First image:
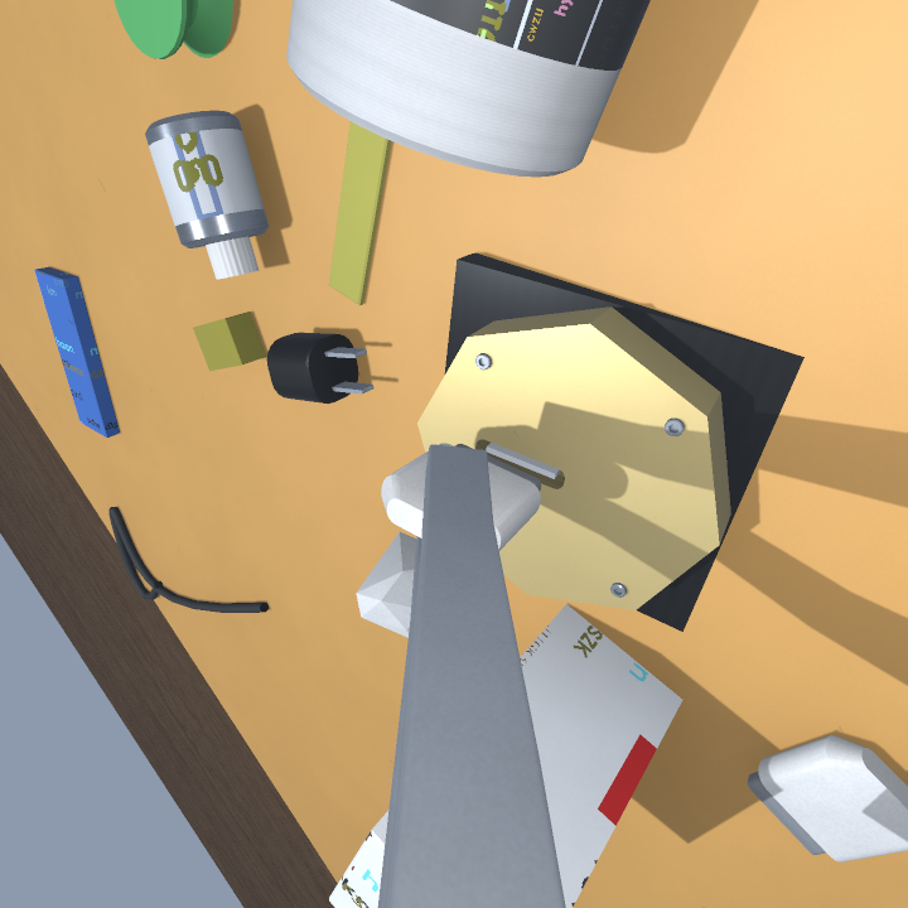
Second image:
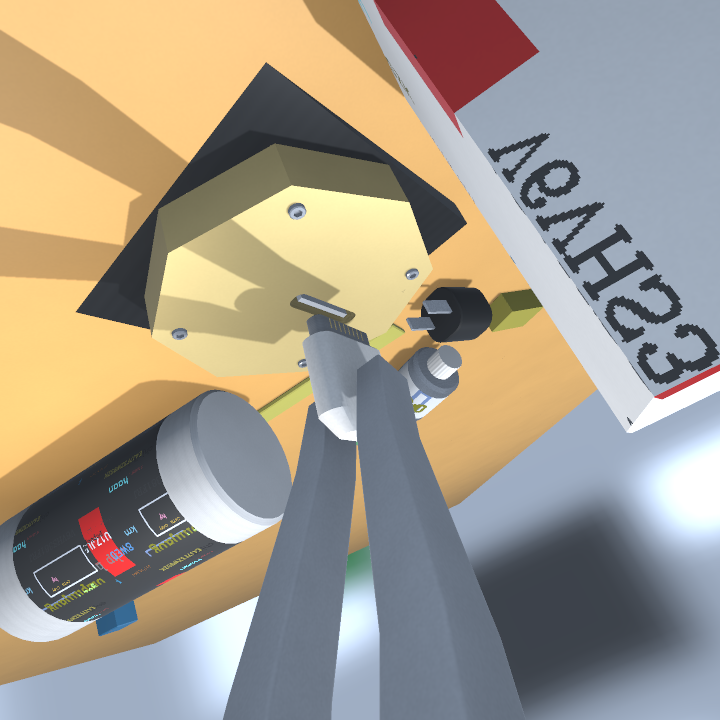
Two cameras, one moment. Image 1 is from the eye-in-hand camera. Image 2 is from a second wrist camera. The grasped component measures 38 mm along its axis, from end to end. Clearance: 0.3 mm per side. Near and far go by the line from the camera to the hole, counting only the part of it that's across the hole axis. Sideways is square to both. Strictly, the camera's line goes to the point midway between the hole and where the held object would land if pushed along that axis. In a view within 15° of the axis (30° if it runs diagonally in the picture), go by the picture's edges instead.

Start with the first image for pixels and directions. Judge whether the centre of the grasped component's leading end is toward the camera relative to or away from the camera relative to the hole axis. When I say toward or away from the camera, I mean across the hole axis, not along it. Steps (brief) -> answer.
The first image: leading end at [496, 469], hole at [518, 463]
The second image: leading end at [338, 327], hole at [324, 310]
Let g be the gap along the axis, d the offset away from the first image's camera, and s the offset downward in the first image
s ≈ -3.2 mm
In the first image it looks 5.3 mm out along the axis: 0.62 g + 0.79 d + 0.01 s = 5.3
In the second image it looks 7.0 mm out along the axis: 0.83 g - 0.05 d - 0.56 s = 7.0
Solving: g = 6.4 mm, d = 1.7 mm
Final answer: away

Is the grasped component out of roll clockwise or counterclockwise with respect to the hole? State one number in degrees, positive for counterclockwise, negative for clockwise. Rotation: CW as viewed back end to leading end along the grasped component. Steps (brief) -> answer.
Across its leading end, its midline runs from [454, 449] to [540, 490]
Matched to the hole, that would run from [454, 452] to [541, 487]
So it's rolled about 3° clockwise
Final answer: -3

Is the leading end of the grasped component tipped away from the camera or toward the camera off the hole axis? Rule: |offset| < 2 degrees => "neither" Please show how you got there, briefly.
Leading end at [496, 469]
10 mm back along its center line: [480, 482]
If it were straight, that would be at [479, 486]
The difference has a component of 3.2 px toward the camera
At about 2.83 px/mm, that's 3.2 / 2.83 = 1.1 mm
Its back end leans asin(1.1 / 10) = 6° that way, so its leading end points away from the camera
Final answer: away

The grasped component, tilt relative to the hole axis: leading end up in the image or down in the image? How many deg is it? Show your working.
Leading end at [496, 469]
10 mm back along its center line: [480, 482]
If it were straight, that would be at [479, 486]
The difference has a component of 2.0 px up in the image
At about 3.8 px/mm, that's 2.0 / 3.8 = 0.5 mm
Its back end leans asin(0.5 / 10) = 3° that way, so its leading end points down in the image
Final answer: down, 3 degrees

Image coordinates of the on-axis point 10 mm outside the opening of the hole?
[502, 480]

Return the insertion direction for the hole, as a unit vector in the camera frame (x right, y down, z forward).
[0.51, -0.43, 0.75]

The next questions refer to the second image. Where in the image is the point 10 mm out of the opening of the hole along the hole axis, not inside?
[333, 334]

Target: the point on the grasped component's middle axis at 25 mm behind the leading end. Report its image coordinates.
[355, 397]

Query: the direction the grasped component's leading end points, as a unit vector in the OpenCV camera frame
[-0.24, -0.88, 0.40]

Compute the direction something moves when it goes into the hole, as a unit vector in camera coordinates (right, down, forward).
[-0.33, -0.83, 0.46]

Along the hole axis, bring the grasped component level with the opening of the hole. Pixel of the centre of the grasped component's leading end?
[332, 312]

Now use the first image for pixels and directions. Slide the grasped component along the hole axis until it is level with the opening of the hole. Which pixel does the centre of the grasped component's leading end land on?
[507, 459]
